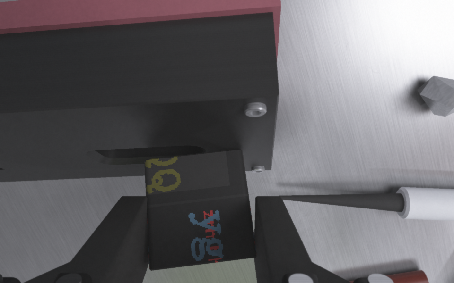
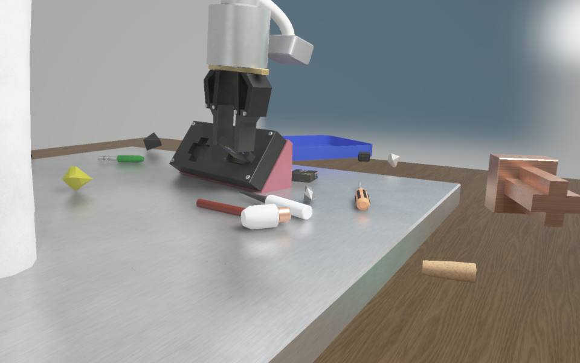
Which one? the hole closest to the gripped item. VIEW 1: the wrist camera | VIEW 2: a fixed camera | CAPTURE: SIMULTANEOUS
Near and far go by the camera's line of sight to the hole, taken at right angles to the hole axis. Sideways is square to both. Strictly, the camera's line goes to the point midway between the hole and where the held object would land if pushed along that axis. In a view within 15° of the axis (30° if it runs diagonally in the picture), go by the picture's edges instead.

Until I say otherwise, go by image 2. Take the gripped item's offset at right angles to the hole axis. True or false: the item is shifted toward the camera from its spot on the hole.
True
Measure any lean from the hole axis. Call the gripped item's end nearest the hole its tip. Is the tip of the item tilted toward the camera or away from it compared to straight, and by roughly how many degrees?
Away from the camera, 5°
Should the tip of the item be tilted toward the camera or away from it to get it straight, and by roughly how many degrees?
Toward the camera, 5°
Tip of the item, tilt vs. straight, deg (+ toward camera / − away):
-5°
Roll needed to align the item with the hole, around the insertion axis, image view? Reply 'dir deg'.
ccw 6
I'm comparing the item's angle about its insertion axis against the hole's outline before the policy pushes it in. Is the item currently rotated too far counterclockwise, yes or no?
No.
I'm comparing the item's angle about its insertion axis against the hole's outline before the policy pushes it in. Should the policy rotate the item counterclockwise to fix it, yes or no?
Yes.
